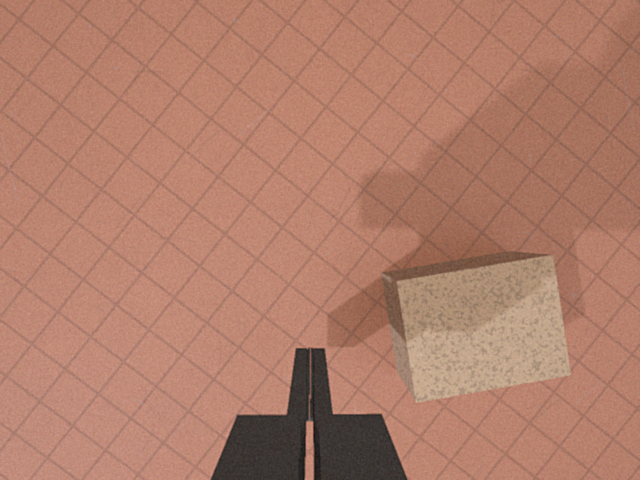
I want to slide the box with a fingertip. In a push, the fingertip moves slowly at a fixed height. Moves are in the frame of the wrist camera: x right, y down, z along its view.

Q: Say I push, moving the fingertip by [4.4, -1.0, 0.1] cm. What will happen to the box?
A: It slides along with almost no turn.
